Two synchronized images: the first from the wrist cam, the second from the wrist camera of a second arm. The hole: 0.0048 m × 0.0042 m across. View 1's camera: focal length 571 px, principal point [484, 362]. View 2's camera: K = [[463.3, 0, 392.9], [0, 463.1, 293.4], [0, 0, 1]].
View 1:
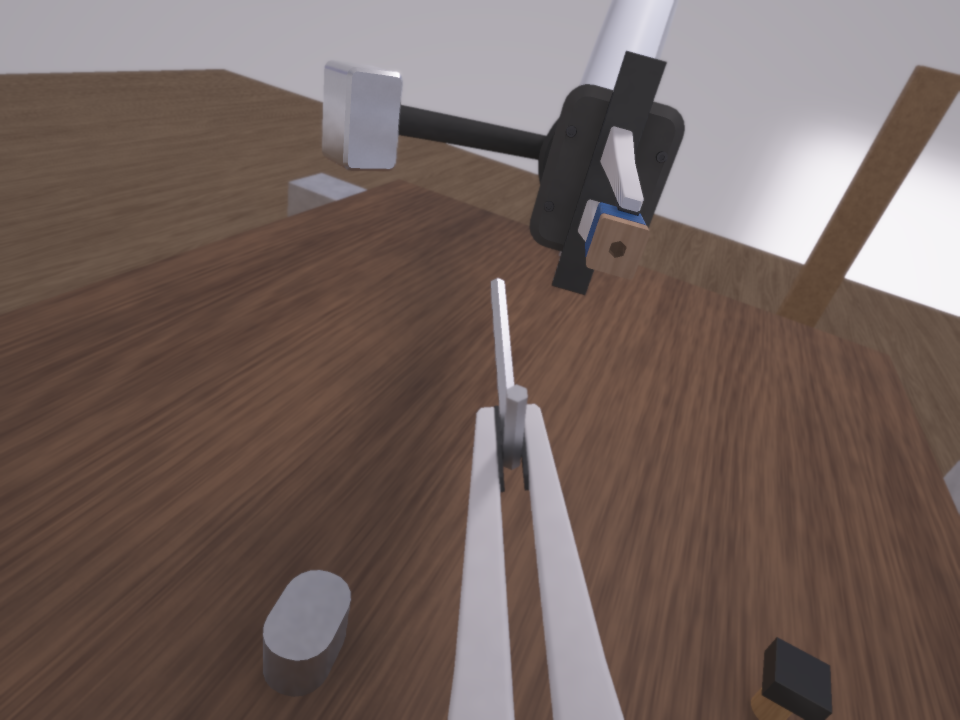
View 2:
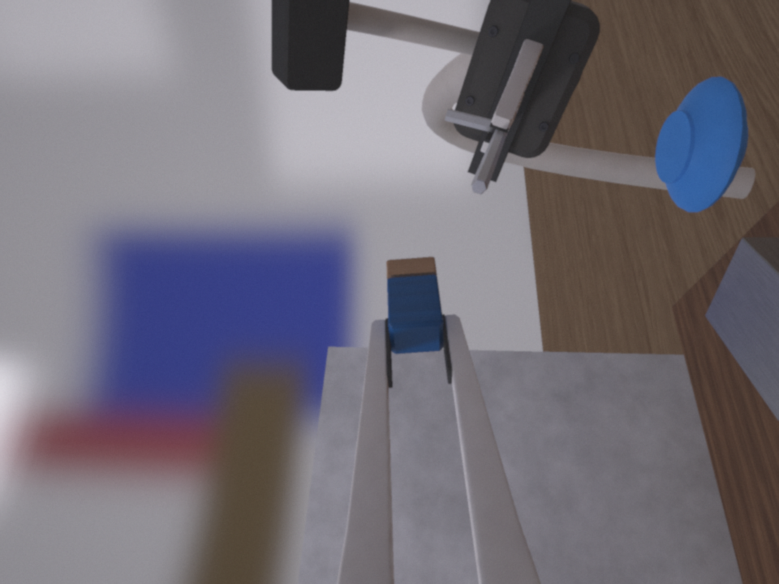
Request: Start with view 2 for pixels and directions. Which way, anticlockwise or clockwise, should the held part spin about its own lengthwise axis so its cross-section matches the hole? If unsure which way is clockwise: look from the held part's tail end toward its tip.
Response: clockwise

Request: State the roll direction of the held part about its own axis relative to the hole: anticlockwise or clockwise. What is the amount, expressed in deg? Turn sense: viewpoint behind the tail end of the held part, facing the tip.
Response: anticlockwise, 12°

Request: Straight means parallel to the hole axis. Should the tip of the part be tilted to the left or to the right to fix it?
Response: The tip should be tilted to the right.

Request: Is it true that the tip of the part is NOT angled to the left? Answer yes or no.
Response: no

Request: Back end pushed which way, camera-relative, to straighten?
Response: Toward the camera.

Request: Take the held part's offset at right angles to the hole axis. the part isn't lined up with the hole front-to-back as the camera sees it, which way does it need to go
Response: back, away from the camera

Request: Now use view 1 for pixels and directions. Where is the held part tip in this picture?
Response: [497, 283]

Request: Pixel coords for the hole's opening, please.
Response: [617, 249]

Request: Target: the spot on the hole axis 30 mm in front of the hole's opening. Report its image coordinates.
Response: [626, 284]

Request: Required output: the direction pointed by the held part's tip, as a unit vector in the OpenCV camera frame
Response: [-0.04, -0.72, 0.69]

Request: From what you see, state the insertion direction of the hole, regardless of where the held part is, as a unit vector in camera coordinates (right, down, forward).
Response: [0.14, -0.43, 0.89]

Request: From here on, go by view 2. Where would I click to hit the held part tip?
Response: [478, 187]

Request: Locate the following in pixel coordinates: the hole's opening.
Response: [411, 274]

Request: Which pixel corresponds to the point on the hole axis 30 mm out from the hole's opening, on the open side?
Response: [406, 211]

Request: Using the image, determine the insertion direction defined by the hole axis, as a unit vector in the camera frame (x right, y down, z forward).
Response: [0.03, 0.74, -0.67]

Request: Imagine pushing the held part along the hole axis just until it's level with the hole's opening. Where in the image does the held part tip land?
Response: [479, 188]

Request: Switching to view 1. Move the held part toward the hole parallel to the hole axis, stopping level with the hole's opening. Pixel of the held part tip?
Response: [497, 282]

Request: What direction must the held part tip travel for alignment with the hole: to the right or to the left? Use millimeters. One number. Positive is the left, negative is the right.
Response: -31.3

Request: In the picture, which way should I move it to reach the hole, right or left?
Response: right
